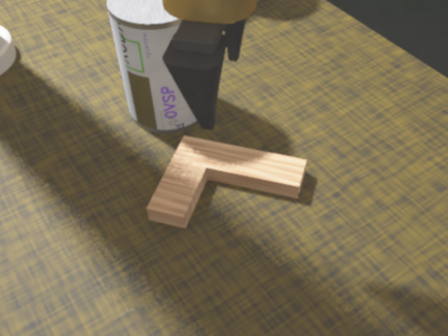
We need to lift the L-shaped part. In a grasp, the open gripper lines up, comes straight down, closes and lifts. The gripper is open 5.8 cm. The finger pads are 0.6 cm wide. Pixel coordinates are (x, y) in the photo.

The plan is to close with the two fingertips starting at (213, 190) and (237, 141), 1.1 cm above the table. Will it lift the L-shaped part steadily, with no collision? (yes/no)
yes
